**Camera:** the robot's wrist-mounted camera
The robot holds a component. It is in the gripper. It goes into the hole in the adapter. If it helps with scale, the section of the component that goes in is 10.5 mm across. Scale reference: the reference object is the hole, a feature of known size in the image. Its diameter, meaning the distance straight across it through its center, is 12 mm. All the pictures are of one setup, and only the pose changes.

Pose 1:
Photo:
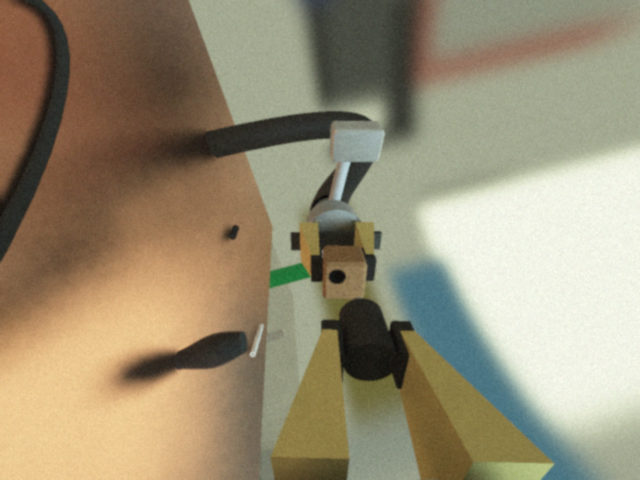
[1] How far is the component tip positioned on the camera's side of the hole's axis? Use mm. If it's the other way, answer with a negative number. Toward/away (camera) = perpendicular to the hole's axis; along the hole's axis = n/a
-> 1

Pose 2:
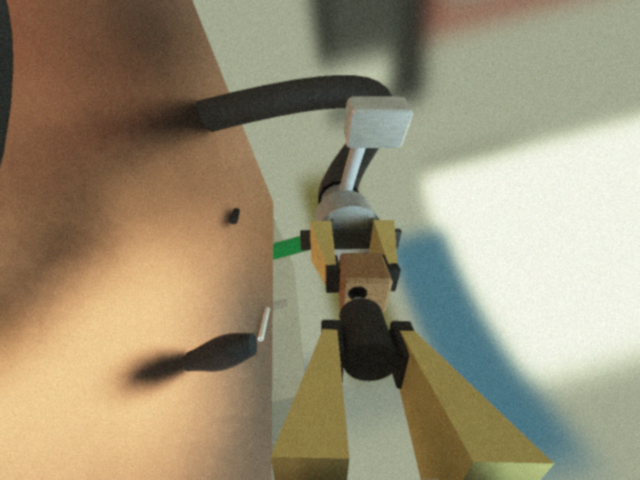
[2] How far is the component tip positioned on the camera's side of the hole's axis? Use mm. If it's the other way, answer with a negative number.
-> 4

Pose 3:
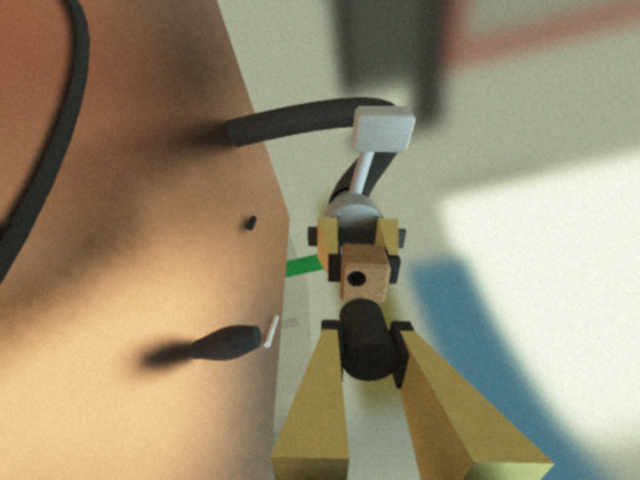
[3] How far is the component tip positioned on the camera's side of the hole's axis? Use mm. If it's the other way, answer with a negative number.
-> -3

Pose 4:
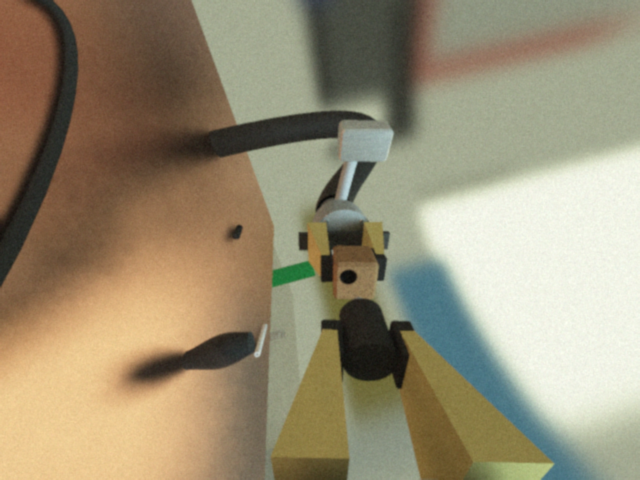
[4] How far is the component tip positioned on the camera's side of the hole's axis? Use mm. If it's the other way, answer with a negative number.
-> 2

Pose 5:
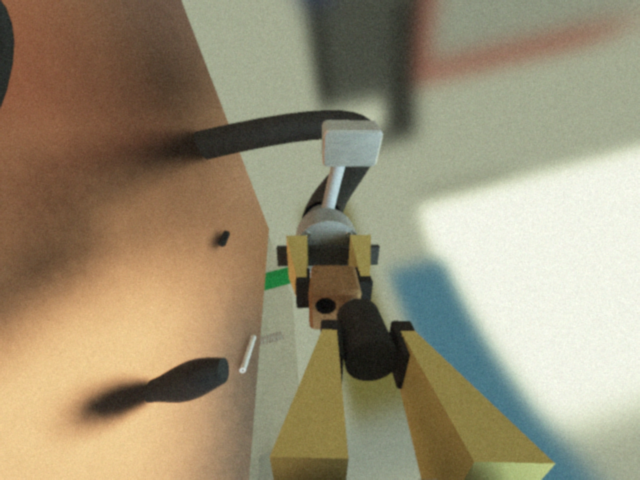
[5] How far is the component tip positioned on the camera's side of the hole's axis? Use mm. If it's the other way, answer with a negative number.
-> 2

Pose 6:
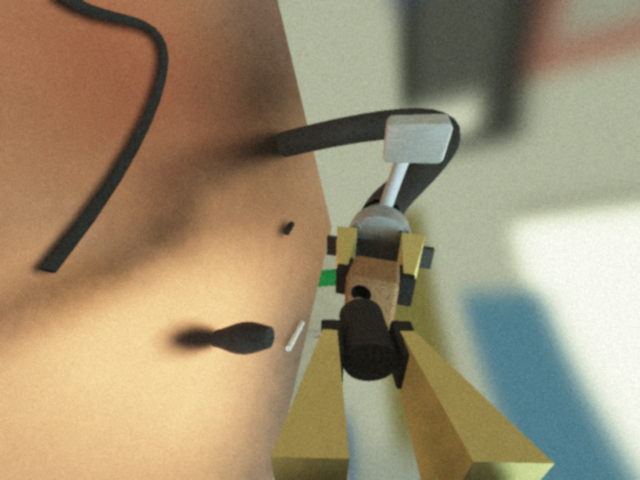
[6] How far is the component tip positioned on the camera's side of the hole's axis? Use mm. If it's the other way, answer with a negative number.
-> 0

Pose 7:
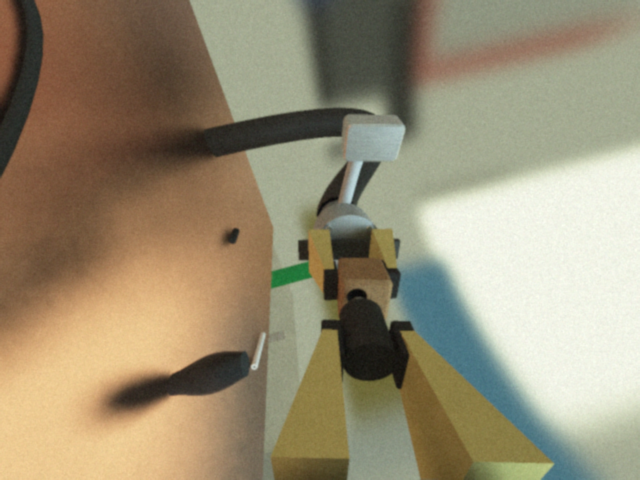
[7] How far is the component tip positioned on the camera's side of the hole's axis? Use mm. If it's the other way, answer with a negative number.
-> 0

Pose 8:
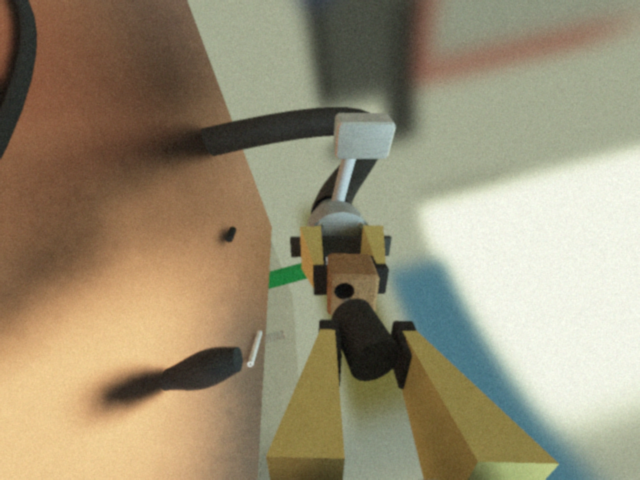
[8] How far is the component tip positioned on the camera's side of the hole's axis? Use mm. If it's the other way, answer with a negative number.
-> -2
